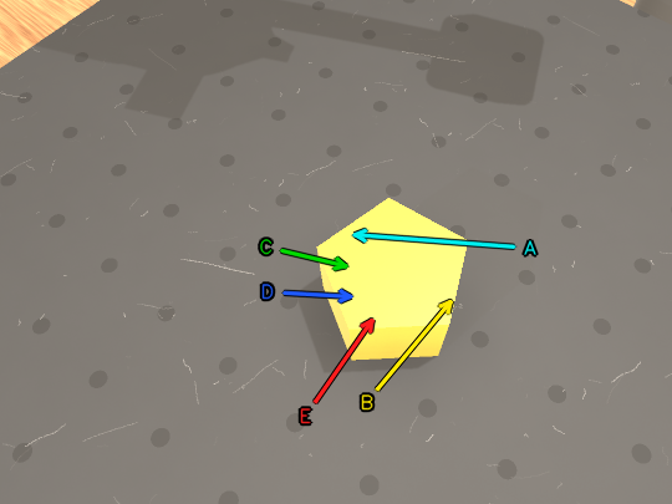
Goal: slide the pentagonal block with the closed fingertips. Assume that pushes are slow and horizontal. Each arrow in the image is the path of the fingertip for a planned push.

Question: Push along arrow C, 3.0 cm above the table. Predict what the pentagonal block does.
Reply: It slides along with almost no turn.
